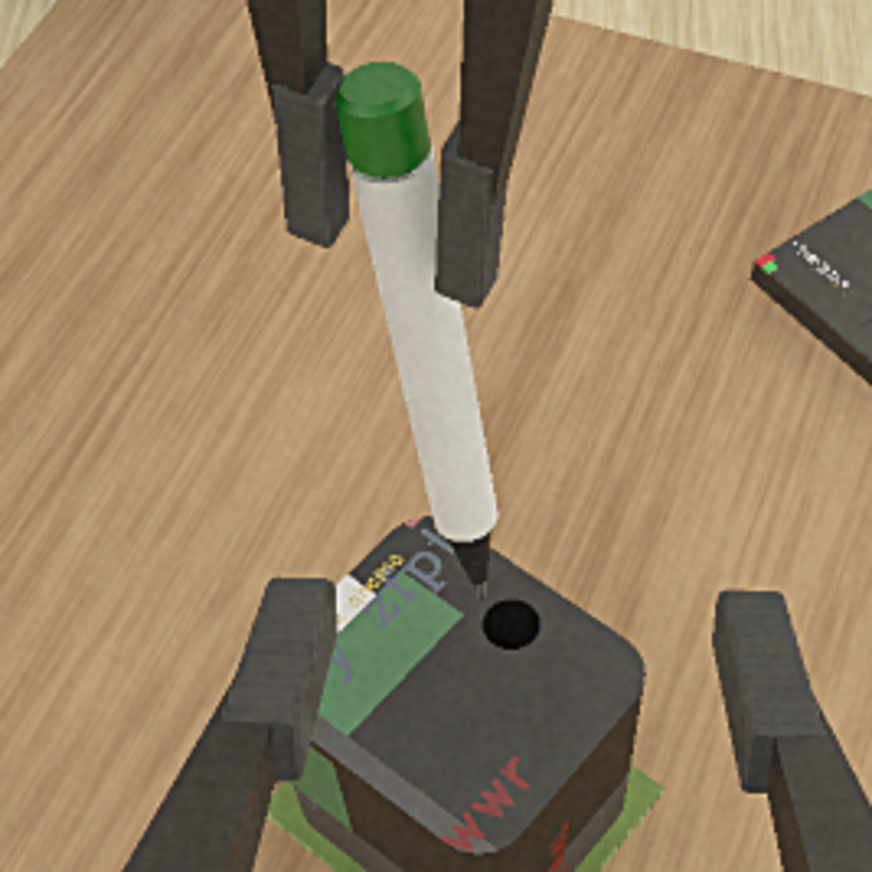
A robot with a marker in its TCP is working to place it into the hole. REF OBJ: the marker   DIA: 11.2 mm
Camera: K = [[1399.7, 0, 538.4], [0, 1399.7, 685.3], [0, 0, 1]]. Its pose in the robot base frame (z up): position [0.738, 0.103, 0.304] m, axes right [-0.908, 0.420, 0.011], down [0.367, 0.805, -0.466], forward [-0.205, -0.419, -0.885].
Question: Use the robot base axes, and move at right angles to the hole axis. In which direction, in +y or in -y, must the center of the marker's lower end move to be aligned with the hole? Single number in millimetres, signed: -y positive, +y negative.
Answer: -1.6
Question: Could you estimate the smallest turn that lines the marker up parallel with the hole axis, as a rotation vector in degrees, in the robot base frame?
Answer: [-8, -3, 0]
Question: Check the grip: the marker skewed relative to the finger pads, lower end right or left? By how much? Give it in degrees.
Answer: Right, 13.9°
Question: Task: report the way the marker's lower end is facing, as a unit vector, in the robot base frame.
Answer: [-0.05, 0.13, -0.99]
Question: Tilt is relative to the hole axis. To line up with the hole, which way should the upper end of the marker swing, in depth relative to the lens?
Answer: Toward the lens
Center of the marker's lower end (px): x=482, y=597
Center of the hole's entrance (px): x=511, y=624
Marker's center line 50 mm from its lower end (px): x=443, y=409
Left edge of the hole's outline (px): x=482, y=625
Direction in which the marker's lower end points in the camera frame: [0.09, 0.55, 0.83]
